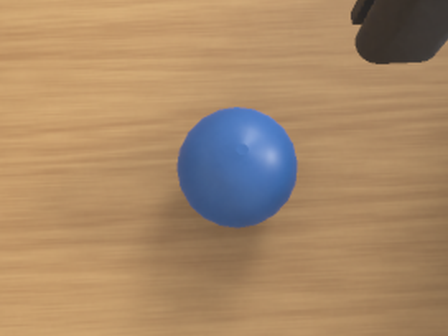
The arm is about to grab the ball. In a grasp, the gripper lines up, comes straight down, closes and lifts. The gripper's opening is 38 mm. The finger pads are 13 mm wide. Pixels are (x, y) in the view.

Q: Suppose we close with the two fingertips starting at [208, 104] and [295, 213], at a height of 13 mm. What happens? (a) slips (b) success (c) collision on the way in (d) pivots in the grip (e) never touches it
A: b
